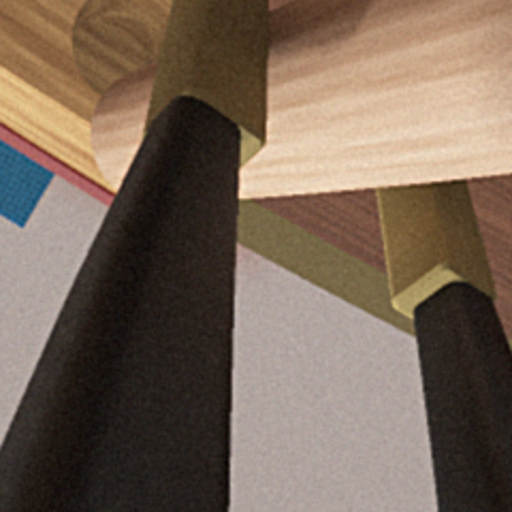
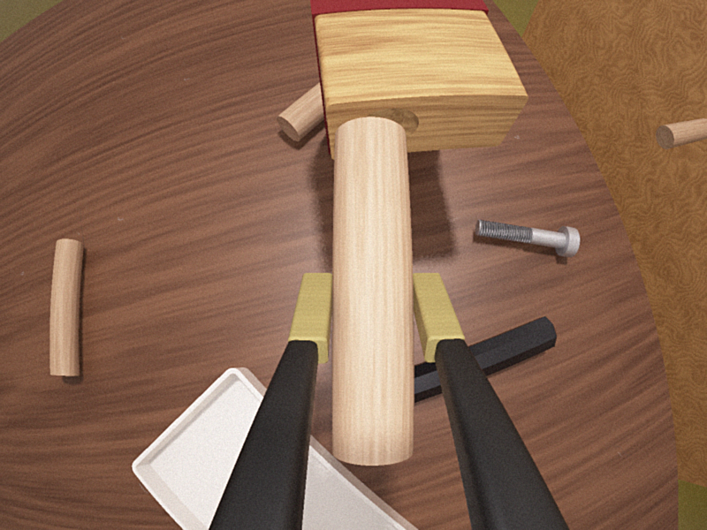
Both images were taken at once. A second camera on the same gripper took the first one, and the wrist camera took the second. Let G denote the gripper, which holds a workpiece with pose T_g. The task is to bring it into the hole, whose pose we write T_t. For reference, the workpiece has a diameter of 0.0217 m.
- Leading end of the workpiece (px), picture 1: (155, 135)
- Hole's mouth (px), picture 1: (135, 43)
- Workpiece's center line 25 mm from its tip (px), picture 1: (227, 118)
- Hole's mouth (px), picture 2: (387, 127)
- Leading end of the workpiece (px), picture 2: (370, 136)
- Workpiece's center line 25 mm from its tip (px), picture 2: (371, 213)
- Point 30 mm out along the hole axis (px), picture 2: (403, 201)
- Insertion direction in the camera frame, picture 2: [-0.14, -0.96, 0.24]
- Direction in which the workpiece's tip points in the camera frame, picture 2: [0.00, -0.98, 0.19]
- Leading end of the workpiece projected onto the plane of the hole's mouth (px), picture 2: (363, 102)
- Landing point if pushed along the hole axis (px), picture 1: (135, 145)

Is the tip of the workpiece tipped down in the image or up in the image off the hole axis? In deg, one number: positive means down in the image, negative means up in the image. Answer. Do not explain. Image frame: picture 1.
-1.1

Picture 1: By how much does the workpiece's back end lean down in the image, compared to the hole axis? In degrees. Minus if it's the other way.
1.1

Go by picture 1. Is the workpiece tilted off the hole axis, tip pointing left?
Yes

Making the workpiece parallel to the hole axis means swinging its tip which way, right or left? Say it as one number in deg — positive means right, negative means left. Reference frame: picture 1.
8.3

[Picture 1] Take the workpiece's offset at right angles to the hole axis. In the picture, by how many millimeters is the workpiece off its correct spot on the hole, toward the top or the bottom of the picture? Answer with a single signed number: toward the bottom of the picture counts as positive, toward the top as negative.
+18 mm
